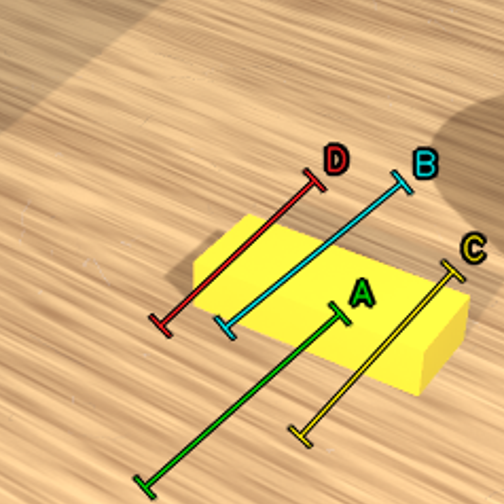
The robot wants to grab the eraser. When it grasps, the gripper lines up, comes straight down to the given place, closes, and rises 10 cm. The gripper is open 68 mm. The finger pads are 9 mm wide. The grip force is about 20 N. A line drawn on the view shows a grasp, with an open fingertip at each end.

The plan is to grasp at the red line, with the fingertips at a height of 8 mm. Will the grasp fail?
No.
